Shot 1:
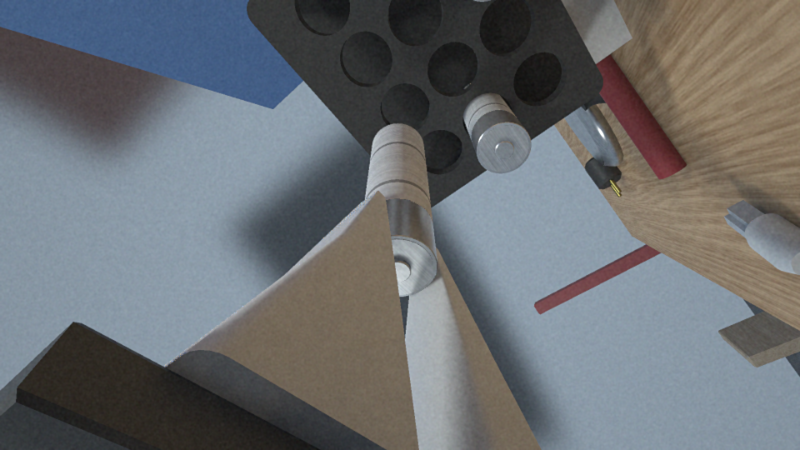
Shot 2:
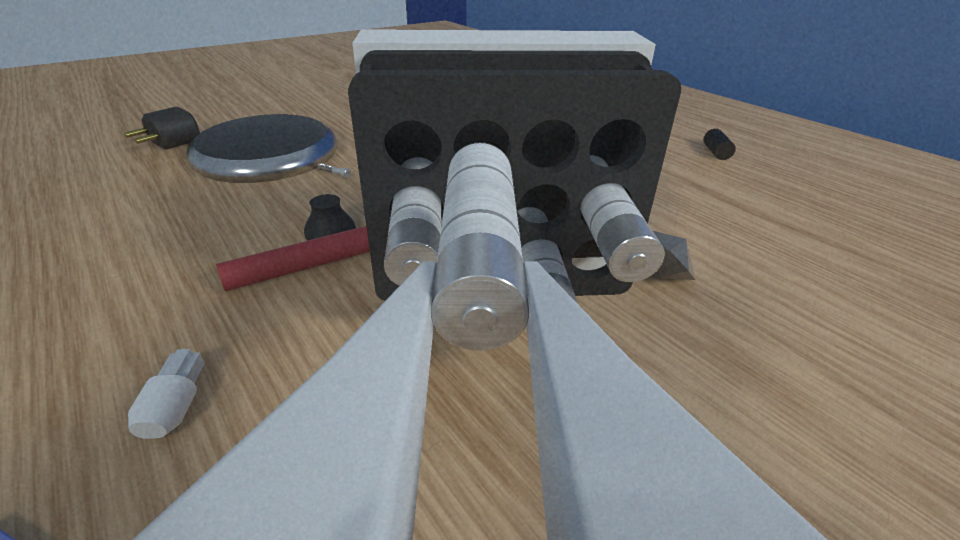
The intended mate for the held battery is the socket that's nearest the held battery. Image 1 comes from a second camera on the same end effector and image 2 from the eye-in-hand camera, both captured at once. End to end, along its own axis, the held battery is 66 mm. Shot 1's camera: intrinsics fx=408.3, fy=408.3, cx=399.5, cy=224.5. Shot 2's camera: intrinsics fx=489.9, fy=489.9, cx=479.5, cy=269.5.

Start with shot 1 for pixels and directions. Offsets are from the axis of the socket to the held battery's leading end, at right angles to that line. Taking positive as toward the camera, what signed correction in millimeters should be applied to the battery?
+6 mm
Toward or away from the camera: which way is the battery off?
Away from the camera
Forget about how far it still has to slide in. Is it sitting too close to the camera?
No
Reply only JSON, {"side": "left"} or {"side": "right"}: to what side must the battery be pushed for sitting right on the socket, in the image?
{"side": "right"}
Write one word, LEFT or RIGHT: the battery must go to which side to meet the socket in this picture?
RIGHT
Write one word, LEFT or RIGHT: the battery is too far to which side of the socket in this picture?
LEFT
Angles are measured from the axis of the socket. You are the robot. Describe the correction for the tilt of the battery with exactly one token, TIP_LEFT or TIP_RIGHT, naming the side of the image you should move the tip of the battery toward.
TIP_RIGHT
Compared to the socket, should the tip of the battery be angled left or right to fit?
Right.
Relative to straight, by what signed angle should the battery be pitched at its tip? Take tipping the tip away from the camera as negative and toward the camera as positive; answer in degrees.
-4°
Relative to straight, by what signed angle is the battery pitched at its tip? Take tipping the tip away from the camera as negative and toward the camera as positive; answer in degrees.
+4°
